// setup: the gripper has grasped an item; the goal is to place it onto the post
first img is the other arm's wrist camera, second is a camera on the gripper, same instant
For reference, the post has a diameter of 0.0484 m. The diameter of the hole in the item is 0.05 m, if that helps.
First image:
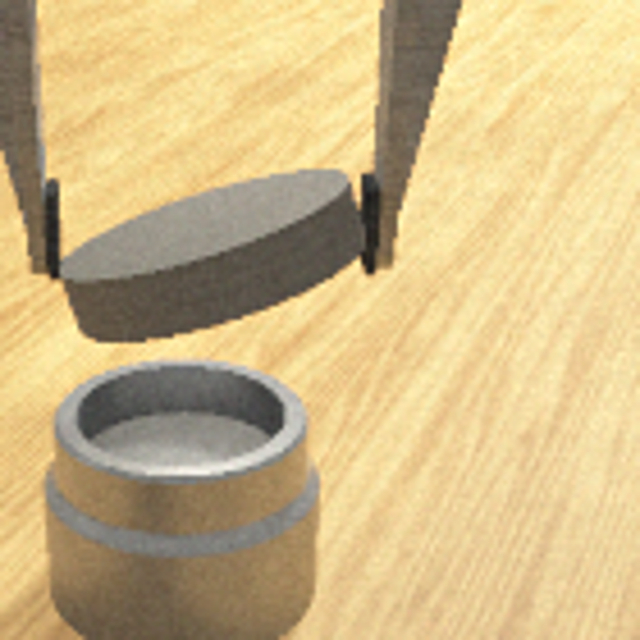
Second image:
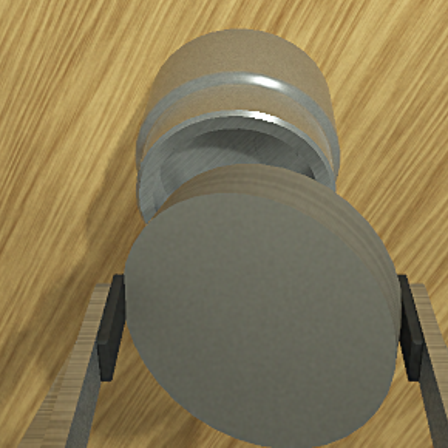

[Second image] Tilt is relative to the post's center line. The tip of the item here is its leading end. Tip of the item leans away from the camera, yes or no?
Yes
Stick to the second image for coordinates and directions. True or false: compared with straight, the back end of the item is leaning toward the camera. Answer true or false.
true
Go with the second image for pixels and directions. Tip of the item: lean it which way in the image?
Left
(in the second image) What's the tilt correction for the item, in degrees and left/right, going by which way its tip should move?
17° left
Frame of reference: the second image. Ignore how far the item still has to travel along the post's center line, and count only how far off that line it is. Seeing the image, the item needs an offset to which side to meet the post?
The left
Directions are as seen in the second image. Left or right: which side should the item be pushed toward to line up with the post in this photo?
left
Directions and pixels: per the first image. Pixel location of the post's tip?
(180, 412)
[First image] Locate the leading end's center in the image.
(220, 282)
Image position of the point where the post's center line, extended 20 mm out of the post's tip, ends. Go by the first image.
(179, 315)
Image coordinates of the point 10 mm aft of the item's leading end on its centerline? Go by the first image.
(203, 229)
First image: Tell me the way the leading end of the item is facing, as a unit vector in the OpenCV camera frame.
[0.30, 0.90, 0.33]
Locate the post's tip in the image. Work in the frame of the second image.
(235, 198)
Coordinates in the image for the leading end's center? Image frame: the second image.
(268, 285)
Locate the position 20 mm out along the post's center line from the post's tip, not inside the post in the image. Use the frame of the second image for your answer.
(232, 262)
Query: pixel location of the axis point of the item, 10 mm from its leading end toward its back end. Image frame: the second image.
(253, 319)
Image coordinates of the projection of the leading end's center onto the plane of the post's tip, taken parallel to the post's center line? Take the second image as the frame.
(266, 198)
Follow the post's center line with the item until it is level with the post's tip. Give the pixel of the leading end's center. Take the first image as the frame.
(220, 411)
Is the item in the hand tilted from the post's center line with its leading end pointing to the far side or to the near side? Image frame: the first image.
Near side
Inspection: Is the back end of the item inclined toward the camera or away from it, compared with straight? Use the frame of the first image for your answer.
The back end is inclined 8° away from the camera.
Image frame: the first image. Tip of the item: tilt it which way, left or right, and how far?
17° to the left
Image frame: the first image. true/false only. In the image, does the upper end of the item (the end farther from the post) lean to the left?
true
